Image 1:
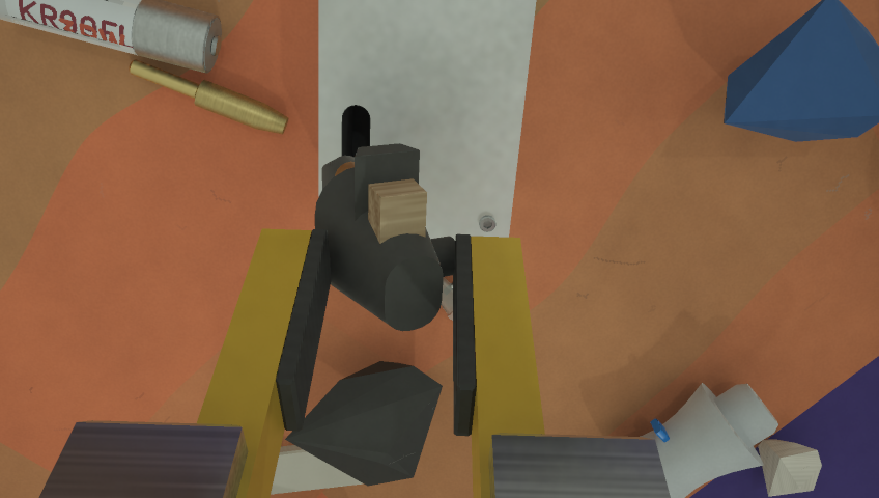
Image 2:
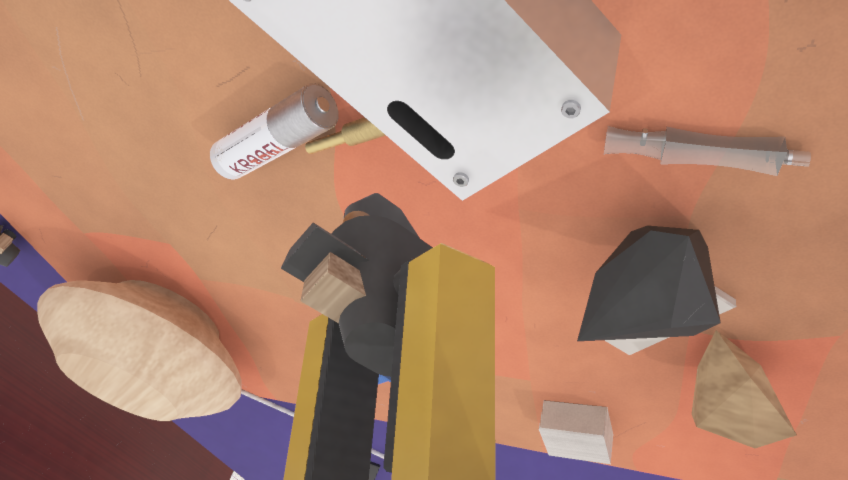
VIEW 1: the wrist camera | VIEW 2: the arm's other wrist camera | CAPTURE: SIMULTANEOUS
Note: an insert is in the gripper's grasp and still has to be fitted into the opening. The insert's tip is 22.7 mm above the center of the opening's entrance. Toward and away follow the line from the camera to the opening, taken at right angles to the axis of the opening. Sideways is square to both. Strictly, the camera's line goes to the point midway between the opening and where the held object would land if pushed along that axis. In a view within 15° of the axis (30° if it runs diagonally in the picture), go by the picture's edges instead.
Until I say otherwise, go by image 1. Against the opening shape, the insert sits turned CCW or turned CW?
CCW

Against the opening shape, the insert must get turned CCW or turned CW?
CW

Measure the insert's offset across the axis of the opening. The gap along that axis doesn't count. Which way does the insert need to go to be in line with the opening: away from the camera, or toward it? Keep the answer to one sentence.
It needs to go toward the camera.

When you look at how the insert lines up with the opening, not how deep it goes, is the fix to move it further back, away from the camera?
No

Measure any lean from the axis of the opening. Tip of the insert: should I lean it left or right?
Right.

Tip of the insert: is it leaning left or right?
Left.

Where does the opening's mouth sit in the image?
[355, 148]

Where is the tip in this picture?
[328, 182]

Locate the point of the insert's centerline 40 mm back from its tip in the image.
[402, 278]

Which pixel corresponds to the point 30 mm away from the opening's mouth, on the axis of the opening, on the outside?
[337, 190]

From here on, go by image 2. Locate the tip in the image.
[386, 204]

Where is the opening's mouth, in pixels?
[421, 131]

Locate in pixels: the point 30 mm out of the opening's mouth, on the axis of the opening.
[379, 221]

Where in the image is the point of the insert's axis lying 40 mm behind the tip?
[384, 329]

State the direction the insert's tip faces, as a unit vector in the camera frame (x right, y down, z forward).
[-0.04, -0.55, 0.83]

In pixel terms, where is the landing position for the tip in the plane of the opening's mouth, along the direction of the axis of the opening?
[416, 139]

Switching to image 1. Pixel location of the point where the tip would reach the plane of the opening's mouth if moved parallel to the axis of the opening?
[342, 152]

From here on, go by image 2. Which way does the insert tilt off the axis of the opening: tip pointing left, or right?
left
